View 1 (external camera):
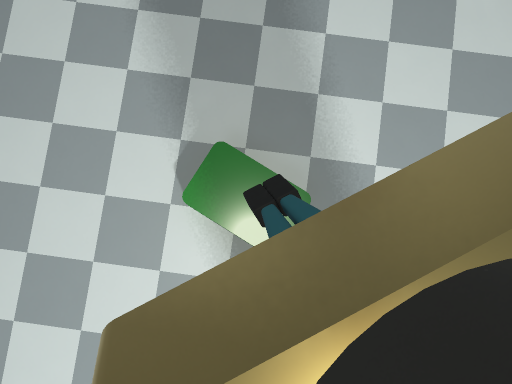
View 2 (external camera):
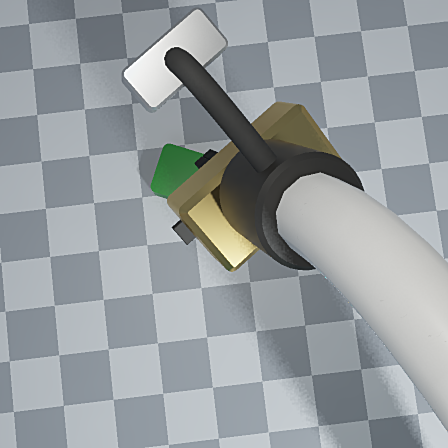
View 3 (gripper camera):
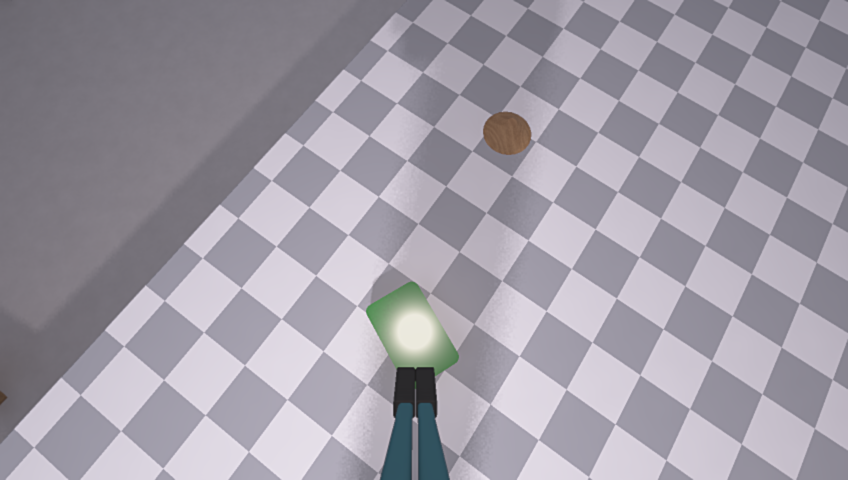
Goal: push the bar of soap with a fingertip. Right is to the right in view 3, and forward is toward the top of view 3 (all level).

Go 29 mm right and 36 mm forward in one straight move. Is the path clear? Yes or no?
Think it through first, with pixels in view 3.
Path of the gripper's tip: (415, 374) to (471, 301)
Height above the table: 172 mm to 172 mm
Nothing is in the way.
Answer: Yes
